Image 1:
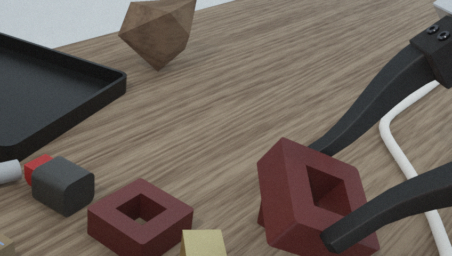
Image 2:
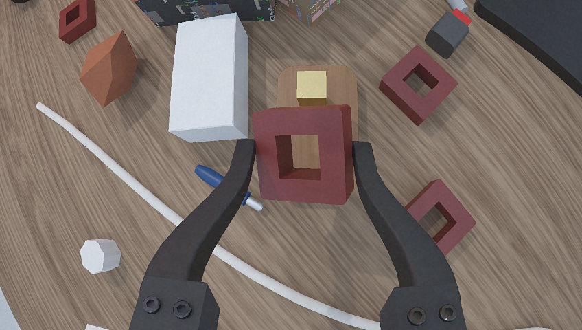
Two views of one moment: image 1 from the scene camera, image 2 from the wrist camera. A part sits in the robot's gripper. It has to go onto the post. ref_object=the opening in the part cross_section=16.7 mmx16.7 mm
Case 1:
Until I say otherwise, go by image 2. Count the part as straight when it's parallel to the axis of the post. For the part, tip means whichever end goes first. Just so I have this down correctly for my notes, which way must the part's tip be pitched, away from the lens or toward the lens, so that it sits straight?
Toward
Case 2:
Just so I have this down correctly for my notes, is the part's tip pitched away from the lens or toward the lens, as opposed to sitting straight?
Away
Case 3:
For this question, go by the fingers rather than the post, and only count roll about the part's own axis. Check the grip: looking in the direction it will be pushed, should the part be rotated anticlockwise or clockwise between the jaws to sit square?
It should be rotated clockwise between the jaws.
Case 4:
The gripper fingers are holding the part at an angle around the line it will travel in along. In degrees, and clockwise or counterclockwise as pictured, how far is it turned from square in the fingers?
6 degrees, counterclockwise
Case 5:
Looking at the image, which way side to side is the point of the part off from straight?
Right
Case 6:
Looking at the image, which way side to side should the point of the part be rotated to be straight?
Left
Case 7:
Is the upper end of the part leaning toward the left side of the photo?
Yes
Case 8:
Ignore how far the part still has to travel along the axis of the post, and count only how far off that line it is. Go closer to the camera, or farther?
Farther.
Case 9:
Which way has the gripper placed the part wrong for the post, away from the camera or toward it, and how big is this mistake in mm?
Toward the camera, 32.4 mm.
